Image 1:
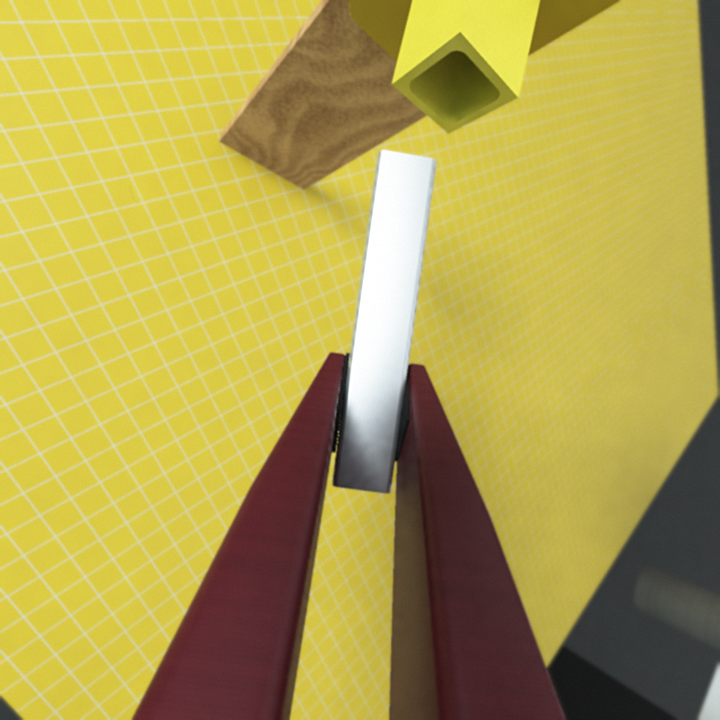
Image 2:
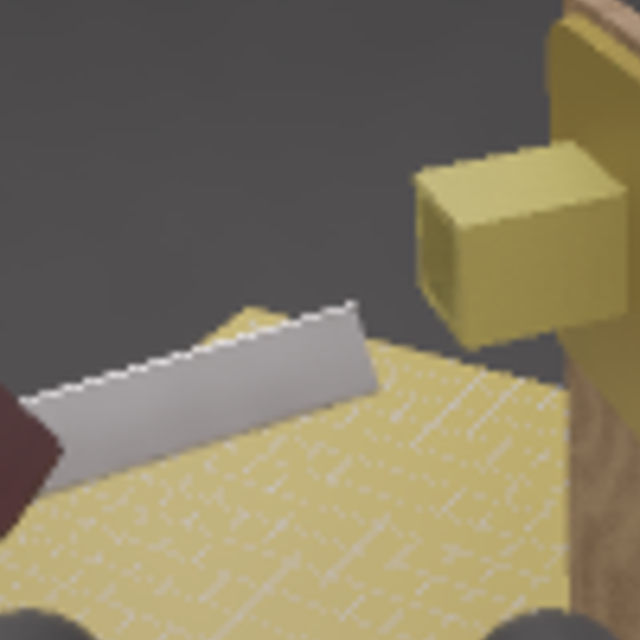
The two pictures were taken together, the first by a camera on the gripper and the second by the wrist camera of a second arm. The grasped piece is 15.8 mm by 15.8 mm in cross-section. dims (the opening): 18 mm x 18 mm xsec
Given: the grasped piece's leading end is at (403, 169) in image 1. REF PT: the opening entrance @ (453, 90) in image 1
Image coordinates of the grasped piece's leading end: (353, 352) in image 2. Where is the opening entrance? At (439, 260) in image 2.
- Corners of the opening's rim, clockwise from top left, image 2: (419, 191), (455, 235), (460, 331), (424, 284)

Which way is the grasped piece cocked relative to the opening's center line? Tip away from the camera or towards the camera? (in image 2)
Away
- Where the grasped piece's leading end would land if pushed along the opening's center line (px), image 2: (444, 332)
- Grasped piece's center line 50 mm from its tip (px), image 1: (379, 344)

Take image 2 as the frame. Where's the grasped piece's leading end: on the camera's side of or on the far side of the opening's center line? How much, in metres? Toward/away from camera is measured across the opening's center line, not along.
Far side, 0.0066 m

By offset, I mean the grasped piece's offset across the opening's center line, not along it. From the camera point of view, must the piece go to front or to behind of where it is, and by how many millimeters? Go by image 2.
To front, 6.6 mm
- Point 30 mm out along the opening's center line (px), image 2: (269, 297)
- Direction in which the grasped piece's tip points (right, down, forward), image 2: [0.91, -0.28, 0.31]
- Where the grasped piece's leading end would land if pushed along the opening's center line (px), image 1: (416, 115)
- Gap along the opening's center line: 0.0165 m

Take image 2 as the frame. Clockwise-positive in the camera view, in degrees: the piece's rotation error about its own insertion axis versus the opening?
-34°
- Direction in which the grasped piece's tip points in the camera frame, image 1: [0.14, -0.99, 0.00]
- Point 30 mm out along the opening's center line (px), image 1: (427, 200)

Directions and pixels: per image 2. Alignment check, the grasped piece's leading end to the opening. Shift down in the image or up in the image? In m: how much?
Up, 0.0122 m

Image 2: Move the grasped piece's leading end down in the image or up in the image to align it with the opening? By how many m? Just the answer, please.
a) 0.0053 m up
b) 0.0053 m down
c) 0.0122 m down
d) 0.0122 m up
d
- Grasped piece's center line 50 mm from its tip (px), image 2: (74, 437)
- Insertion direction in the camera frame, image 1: [0.23, -0.97, 0.08]

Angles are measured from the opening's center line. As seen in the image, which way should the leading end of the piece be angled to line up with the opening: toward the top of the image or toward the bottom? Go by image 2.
bottom

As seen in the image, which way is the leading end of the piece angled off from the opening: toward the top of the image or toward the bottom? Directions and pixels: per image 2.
top

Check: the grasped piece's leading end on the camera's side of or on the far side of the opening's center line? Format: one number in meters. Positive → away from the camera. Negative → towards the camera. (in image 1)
0.0113

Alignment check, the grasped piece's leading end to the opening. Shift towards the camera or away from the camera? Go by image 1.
Towards
